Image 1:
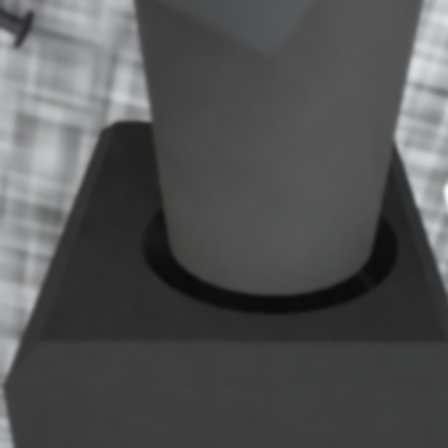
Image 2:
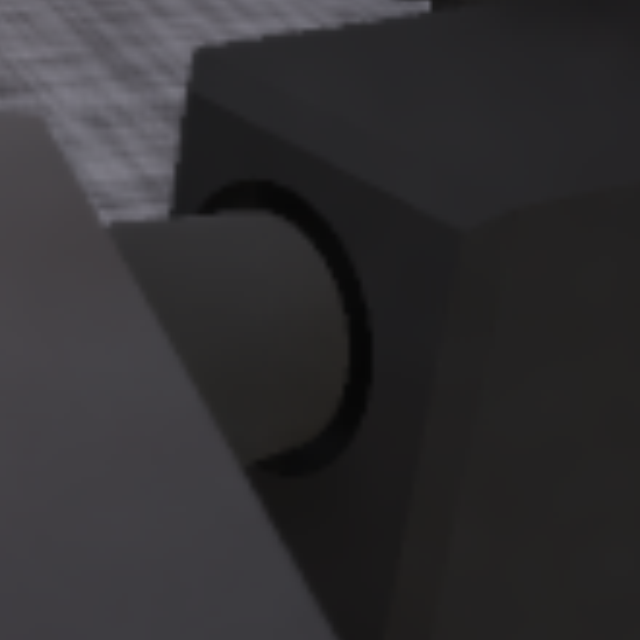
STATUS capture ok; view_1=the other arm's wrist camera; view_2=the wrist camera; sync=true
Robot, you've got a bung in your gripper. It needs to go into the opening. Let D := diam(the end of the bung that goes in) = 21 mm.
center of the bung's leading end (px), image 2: (266, 329)

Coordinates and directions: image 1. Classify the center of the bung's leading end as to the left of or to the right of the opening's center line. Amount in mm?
0.0 mm
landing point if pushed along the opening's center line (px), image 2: (267, 329)

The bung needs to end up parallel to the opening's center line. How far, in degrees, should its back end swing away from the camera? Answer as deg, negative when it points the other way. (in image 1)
0
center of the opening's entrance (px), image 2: (267, 329)
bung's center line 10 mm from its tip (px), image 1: (274, 128)
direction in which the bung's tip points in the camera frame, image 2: [0.85, -0.19, 0.49]
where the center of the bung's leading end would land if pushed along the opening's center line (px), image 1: (271, 237)
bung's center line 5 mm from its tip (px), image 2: (212, 341)
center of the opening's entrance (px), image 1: (271, 237)
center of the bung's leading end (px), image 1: (271, 236)
